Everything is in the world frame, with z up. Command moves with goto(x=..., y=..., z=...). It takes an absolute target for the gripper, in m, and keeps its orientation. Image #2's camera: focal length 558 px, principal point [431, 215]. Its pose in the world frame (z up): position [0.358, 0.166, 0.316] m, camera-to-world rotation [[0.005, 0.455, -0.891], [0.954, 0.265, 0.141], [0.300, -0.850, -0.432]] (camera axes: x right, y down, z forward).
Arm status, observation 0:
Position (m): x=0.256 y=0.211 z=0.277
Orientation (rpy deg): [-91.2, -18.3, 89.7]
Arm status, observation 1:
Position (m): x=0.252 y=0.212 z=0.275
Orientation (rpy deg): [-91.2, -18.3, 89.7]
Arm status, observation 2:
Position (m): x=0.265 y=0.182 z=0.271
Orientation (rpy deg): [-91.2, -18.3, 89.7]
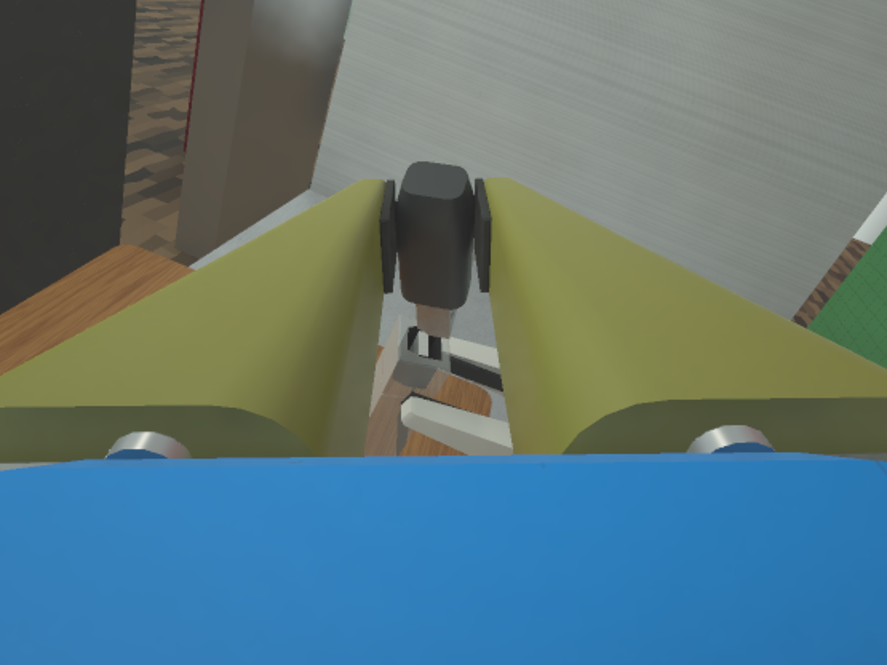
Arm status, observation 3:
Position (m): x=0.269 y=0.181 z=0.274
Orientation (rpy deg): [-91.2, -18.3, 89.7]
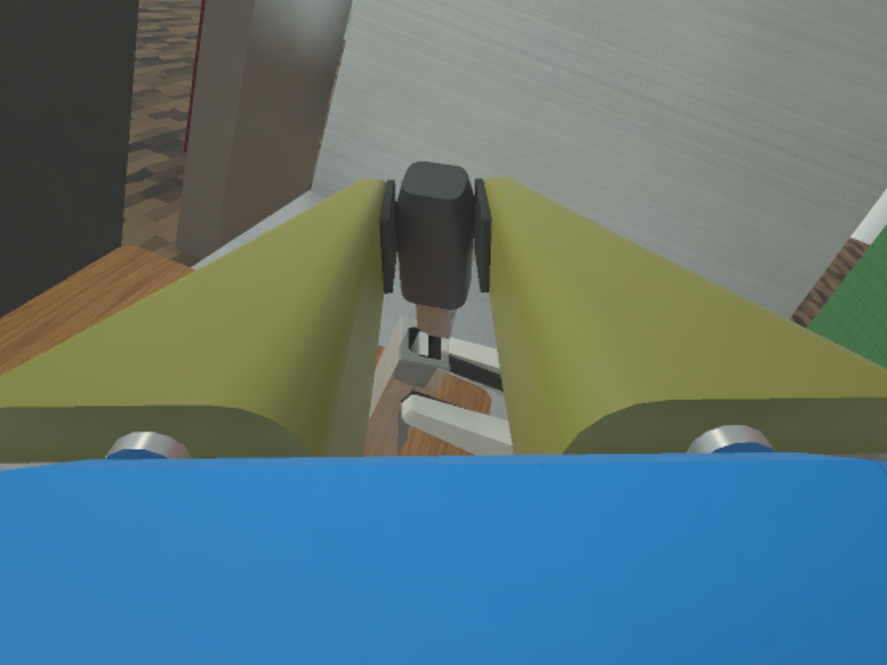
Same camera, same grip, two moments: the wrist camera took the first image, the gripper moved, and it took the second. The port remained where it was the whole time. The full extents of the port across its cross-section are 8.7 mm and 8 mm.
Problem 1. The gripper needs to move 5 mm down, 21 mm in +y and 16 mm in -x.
goto(x=0.253, y=0.202, z=0.269)
